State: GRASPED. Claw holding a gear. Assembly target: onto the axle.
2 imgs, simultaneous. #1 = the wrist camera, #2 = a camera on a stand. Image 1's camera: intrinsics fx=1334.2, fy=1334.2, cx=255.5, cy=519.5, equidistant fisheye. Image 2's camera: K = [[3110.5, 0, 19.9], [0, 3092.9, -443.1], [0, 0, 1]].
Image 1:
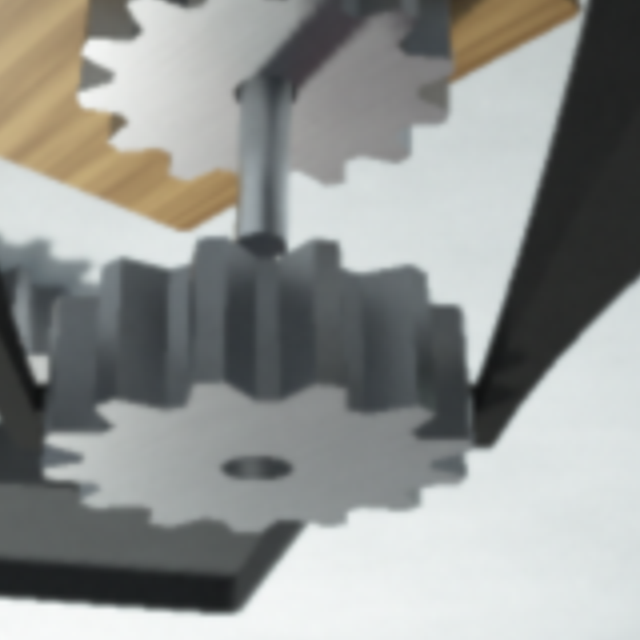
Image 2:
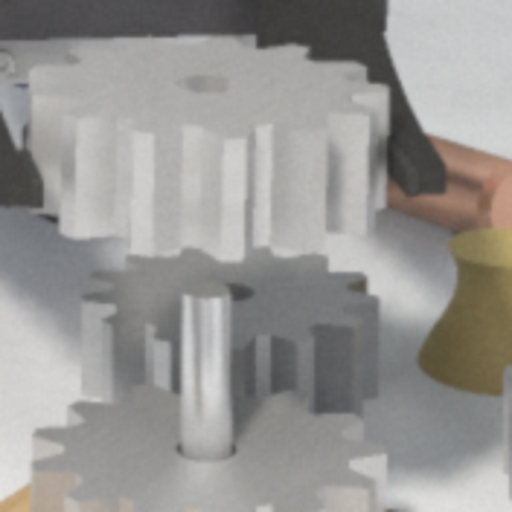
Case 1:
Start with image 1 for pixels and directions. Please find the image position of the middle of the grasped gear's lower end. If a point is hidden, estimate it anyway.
(257, 337)
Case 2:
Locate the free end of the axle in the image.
(261, 245)
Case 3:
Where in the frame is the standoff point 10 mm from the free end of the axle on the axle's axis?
(259, 312)
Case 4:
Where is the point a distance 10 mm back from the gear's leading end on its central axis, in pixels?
(257, 409)
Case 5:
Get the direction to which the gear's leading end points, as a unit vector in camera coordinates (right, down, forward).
[0.00, -0.95, 0.30]
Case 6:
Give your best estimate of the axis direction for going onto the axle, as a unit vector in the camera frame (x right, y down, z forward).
[0.03, -0.95, 0.30]
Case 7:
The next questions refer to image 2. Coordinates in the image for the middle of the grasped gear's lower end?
(203, 200)
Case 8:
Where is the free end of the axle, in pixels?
(206, 290)
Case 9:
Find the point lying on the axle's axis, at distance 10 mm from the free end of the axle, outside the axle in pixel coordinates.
(205, 225)
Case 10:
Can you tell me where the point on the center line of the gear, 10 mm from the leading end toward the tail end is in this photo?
(205, 135)
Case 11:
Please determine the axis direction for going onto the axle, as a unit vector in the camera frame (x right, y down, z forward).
[0.01, 0.99, 0.12]
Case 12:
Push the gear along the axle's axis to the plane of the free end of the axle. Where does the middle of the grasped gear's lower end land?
(204, 289)
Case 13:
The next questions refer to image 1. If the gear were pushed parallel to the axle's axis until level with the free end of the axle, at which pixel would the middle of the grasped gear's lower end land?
(259, 244)
